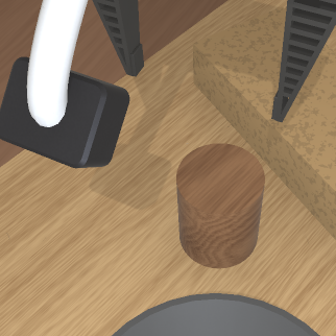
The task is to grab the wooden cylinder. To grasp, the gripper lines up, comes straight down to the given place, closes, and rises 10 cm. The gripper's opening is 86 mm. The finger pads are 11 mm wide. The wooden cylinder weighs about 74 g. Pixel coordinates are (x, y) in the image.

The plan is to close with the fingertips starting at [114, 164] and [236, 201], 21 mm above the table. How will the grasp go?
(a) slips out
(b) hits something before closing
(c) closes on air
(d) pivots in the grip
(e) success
b
